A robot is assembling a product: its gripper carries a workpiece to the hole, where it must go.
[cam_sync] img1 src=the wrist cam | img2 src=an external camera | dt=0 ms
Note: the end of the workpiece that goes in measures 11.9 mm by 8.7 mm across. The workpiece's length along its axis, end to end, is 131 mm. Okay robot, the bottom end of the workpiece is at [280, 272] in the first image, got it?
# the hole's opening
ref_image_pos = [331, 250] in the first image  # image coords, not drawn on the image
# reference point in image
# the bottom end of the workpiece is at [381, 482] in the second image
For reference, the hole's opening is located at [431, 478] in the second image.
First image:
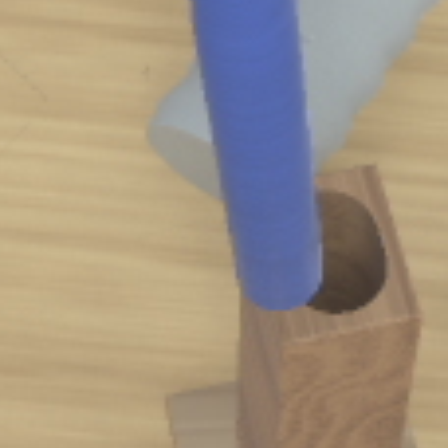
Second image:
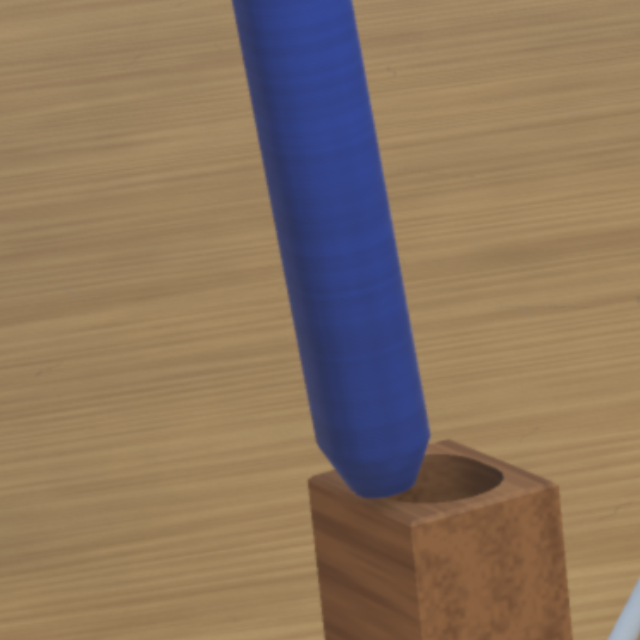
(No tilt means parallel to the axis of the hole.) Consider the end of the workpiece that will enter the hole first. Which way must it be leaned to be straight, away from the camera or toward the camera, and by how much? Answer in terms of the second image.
Toward the camera, 2.7°
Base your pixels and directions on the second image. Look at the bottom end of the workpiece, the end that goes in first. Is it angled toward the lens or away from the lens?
away
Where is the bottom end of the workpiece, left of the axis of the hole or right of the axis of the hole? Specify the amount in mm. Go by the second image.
left, 4 mm
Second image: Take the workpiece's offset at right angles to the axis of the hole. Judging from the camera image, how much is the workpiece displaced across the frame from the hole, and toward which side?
4 mm toward the left
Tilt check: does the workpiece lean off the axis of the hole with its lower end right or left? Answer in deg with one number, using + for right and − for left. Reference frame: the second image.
+4.3
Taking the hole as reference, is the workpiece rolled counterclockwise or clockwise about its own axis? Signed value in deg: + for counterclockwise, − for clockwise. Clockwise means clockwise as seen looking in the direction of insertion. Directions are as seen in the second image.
-11.3
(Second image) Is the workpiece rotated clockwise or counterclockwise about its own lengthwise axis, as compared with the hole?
clockwise
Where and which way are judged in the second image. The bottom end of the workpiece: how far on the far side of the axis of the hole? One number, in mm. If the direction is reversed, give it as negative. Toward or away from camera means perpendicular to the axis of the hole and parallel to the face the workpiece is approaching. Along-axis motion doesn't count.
-4
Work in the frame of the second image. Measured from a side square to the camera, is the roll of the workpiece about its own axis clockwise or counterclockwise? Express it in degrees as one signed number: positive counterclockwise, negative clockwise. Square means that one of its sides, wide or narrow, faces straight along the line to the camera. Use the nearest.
+15.4
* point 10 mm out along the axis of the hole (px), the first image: [335, 204]
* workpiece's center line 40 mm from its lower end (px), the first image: [253, 78]
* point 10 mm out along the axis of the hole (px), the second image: [419, 366]
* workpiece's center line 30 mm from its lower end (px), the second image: [318, 144]
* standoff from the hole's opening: 2 mm
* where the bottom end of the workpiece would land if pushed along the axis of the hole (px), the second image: [383, 499]
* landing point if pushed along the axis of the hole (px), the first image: [280, 279]
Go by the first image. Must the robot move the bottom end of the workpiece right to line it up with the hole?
yes
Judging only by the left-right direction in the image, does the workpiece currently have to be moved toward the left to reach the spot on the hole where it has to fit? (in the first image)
No
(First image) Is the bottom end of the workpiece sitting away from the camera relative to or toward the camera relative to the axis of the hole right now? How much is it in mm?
toward, 4 mm
